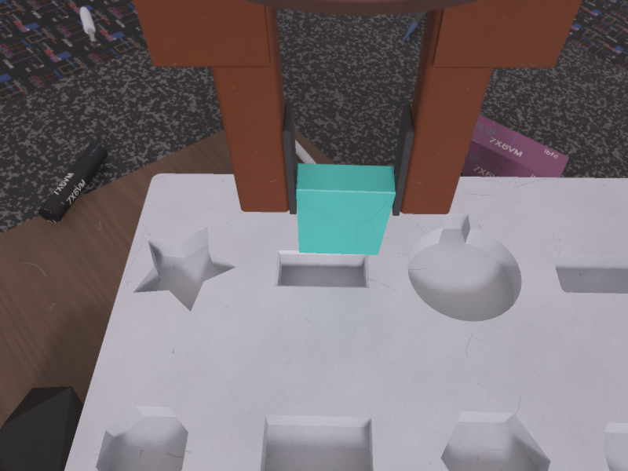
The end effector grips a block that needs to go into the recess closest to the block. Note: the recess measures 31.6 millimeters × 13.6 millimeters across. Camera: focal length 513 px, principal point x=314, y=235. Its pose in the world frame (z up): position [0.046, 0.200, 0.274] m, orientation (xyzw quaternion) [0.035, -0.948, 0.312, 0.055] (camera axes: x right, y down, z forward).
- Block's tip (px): x=338, y=242
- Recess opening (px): x=322, y=268
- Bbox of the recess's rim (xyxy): [277, 252, 366, 285]
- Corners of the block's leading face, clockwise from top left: x=300, y=230, x=377, y=232, x=378, y=255, x=299, y=253
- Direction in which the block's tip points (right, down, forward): [-0.01, 0.45, 0.89]
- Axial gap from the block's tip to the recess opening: 14.3 mm
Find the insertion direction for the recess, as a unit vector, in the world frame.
[-0.15, 0.00, -0.99]
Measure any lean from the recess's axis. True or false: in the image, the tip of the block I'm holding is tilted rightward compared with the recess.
False
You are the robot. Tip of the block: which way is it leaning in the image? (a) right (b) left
b
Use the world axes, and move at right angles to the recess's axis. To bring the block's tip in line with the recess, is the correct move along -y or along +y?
+y
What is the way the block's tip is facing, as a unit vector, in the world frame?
[-0.11, -0.17, -0.98]
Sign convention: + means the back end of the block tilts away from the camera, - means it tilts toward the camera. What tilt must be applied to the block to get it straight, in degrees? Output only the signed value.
+10
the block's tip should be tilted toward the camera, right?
yes
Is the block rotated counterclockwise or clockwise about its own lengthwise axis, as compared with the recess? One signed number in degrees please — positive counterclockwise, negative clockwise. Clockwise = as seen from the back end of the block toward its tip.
0
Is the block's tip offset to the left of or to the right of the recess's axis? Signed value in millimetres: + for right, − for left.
5.7
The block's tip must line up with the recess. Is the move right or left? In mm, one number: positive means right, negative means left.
-5.7
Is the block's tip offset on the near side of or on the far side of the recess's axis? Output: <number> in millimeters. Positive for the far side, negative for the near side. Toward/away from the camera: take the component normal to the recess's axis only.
1.3
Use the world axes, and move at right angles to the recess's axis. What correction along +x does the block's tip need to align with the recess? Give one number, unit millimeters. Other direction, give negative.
5.6
